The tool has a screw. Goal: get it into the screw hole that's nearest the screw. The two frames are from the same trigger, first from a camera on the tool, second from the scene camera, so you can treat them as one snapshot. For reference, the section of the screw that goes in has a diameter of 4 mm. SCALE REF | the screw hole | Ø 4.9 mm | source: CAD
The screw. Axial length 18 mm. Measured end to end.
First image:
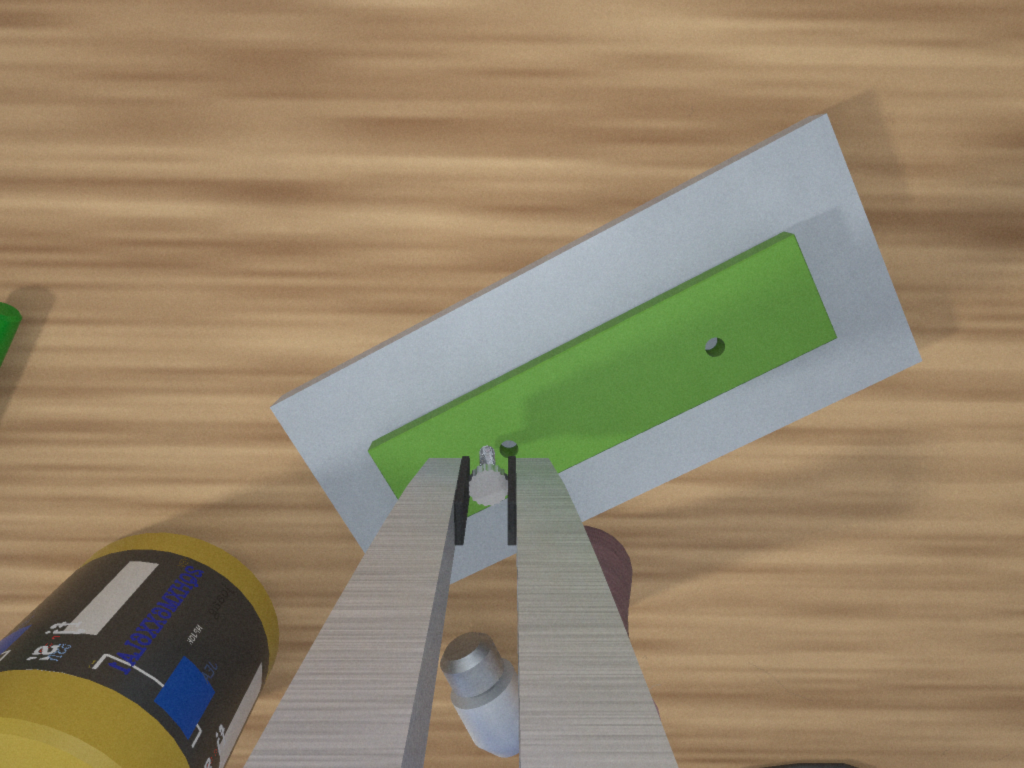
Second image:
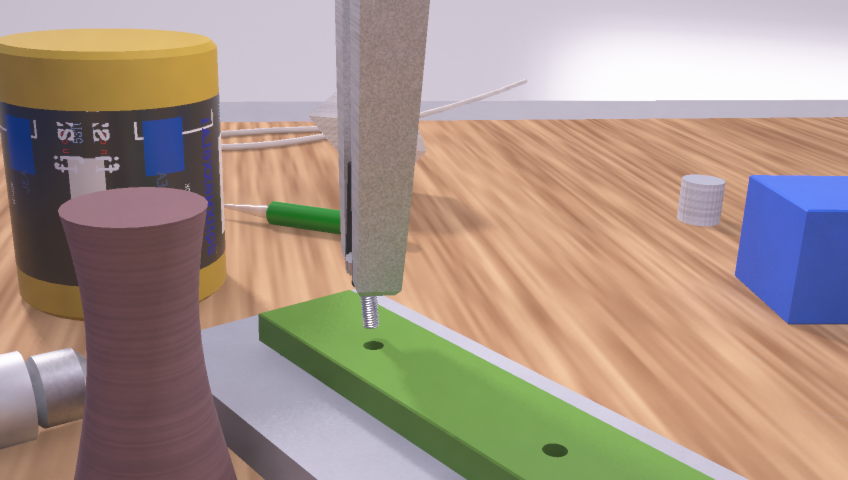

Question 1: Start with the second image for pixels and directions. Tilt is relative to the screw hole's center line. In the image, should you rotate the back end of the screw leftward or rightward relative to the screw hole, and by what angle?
Rightward, 5°
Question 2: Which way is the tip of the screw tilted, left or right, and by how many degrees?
Right, 5 degrees
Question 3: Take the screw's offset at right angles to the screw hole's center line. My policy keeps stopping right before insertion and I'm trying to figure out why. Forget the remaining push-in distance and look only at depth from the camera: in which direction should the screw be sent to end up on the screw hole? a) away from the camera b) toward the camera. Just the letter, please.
b
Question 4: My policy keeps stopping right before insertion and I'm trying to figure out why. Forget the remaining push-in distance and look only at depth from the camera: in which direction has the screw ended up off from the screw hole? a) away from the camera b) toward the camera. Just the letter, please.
a
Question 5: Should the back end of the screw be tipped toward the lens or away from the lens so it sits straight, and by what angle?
Away from the lens, 4°
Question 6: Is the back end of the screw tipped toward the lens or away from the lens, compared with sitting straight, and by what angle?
Toward the lens, 4°
